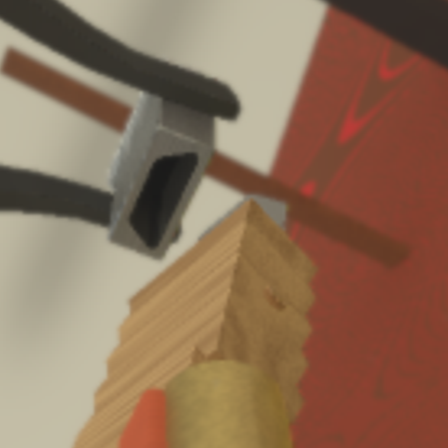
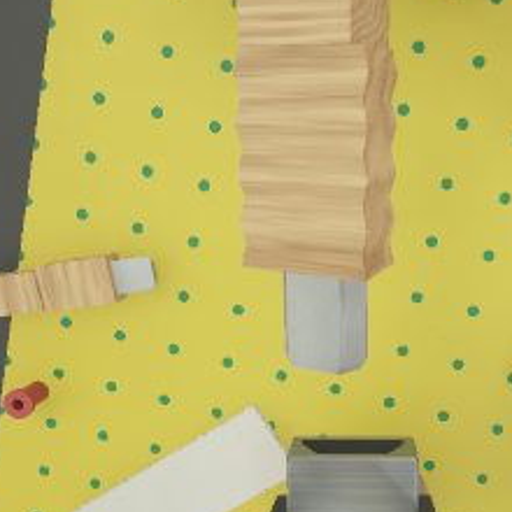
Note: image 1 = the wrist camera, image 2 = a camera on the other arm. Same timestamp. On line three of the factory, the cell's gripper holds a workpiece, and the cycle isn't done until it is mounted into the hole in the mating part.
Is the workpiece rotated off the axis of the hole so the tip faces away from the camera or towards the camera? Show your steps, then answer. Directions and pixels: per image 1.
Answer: If it were straight, the workpiece would be seen about 28° from end-on
It's seen about 26° from end-on
Its rear end leans 28 - 26 = 2° towards the camera, so its tip points away from the camera
=> away
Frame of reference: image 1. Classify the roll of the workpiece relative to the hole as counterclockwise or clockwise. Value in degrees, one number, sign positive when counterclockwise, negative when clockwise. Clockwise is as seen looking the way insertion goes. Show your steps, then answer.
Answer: Across its tip, its midline runs from (226, 212) to (245, 233)
Matched to the hole, that would run from (223, 216) to (248, 229)
So it's rolled about 22° clockwise
=> -22
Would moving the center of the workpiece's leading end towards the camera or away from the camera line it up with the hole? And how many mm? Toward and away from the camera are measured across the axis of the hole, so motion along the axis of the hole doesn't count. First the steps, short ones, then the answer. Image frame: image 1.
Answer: Image 1: tip at (235, 223), hole at (159, 197)
Image 2: tip at (320, 366), hole at (352, 446)
Let g be the gap along the axis, d the offset away from image 1's camera, and s the offset to the right in image 1
s ≈ 11.5 mm
In image 1 it looks 2.7 mm out along the axis: 0.45 g + 0.89 d - 0.06 s = 2.7
In image 2 it looks 13.8 mm out along the axis: 0.92 g + 0.14 d + 0.36 s = 13.8
Solving: g = 10.7 mm, d = -1.6 mm
=> 1.6 mm away
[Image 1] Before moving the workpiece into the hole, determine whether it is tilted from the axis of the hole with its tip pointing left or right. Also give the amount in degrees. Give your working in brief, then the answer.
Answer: Tip at (235, 223)
30 mm back along its center line: (209, 329)
If it were straight, that would be at (238, 339)
The difference has a component of 29.3 px left
At about 8.06 px/mm, that's 29.3 / 8.06 = 3.6 mm
Its rear end leans asin(3.6 / 30) = 7° that way, so its tip points right
=> 7° right
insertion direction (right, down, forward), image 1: [0.06, -0.66, 0.75]
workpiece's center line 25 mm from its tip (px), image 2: (318, 227)
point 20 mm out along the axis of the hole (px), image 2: (352, 327)
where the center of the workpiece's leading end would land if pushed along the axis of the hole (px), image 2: (320, 424)
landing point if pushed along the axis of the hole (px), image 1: (235, 188)
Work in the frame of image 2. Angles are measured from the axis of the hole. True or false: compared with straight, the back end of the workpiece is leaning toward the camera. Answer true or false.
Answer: true
